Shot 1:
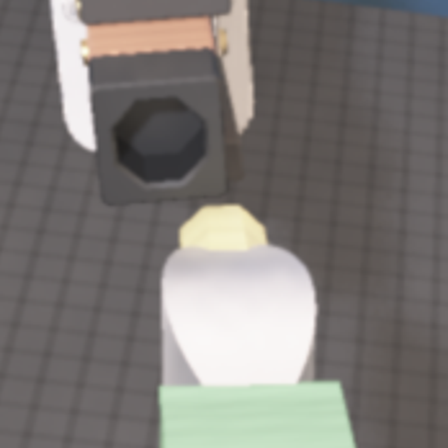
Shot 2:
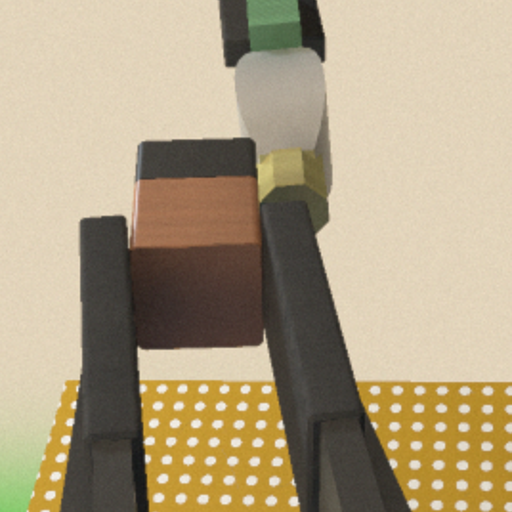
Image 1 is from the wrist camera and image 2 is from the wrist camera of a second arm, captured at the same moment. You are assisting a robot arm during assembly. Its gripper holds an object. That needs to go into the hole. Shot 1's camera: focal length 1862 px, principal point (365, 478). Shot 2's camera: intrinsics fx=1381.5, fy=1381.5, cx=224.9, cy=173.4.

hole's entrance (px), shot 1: (160, 143)
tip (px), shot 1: (221, 241)
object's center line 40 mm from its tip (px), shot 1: (249, 419)
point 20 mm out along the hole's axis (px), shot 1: (168, 219)
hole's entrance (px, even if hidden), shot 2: (198, 187)
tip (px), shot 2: (292, 214)
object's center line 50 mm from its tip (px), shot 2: (276, 45)
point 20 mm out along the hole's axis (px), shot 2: (199, 111)
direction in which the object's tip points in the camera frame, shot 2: [0.01, 0.54, -0.84]
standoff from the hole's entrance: 2.1 mm
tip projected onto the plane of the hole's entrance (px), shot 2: (293, 222)
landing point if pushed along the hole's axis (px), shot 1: (220, 234)
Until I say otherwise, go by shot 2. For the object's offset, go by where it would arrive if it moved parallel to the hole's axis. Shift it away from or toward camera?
Toward
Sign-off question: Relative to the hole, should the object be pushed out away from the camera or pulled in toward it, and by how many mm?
In toward the camera, 6.4 mm
